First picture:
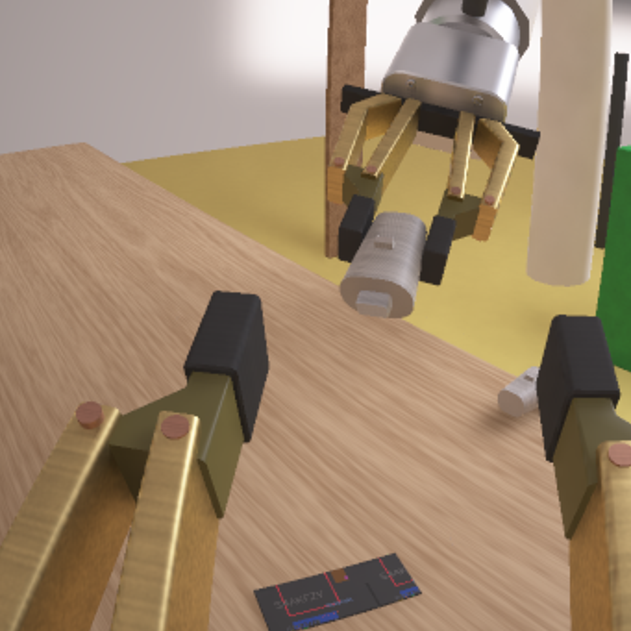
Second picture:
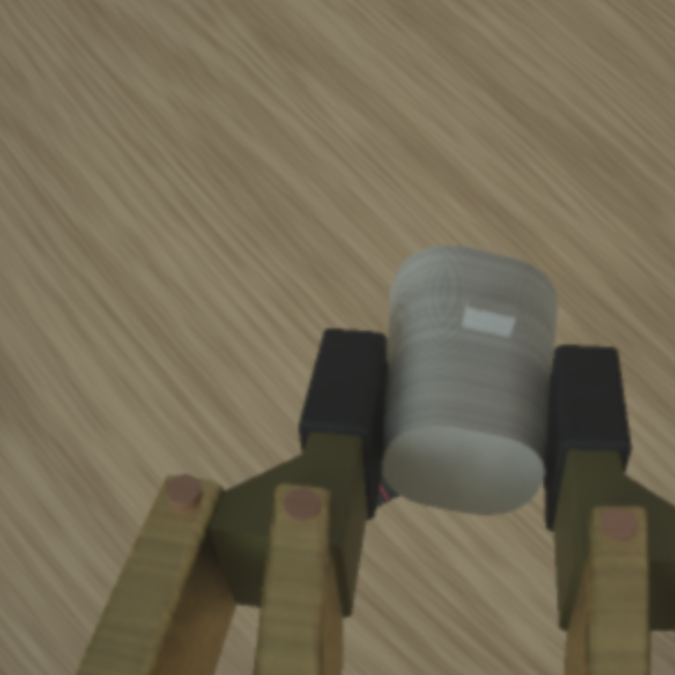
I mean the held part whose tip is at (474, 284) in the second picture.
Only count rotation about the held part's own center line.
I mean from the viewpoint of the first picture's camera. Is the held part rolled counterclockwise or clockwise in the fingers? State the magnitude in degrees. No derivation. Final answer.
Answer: Counterclockwise, 12°

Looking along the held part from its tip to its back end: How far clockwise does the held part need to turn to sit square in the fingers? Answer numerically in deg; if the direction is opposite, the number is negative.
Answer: 12

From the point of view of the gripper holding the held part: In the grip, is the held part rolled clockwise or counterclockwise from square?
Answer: Clockwise
